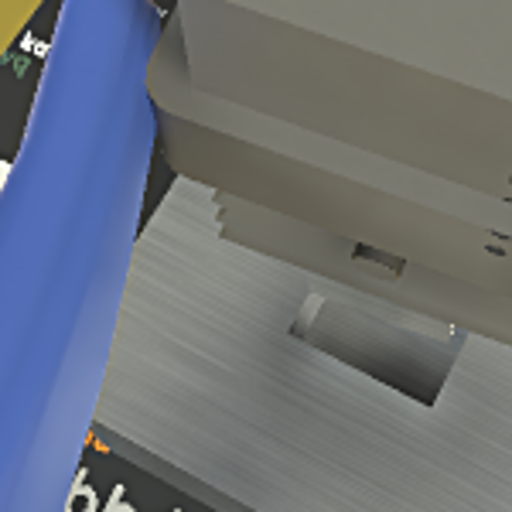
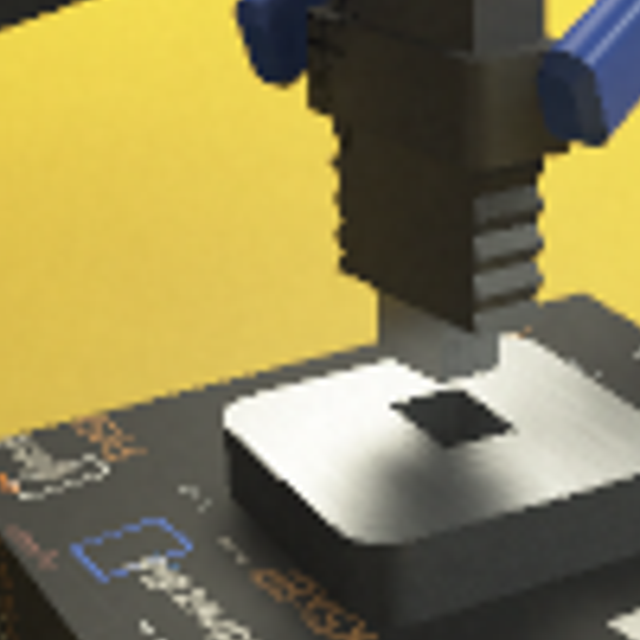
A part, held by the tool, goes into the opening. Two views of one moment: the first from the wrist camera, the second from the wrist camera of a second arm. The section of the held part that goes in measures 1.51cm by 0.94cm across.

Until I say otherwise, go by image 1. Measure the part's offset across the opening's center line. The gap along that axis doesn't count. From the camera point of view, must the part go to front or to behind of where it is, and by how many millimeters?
To front, 1.9 mm

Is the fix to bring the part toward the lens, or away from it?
Toward the lens, 1.9 mm.

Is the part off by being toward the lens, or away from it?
Away from the lens, 1.9 mm.

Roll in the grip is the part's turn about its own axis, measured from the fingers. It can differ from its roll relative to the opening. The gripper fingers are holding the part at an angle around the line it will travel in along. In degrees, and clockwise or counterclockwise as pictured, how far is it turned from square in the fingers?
19.3 degrees, clockwise

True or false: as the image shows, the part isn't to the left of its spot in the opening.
True

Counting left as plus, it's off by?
-0.7 mm

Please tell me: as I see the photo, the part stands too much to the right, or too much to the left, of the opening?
Too much to the right

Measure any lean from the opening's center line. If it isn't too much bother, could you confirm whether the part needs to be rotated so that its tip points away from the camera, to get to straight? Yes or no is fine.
No

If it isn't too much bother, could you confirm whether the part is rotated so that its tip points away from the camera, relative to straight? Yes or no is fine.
Yes

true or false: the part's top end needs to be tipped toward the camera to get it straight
false

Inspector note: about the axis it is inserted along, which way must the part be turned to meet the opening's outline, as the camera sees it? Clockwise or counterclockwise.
clockwise

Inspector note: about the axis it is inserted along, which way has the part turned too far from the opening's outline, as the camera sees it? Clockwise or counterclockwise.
counterclockwise
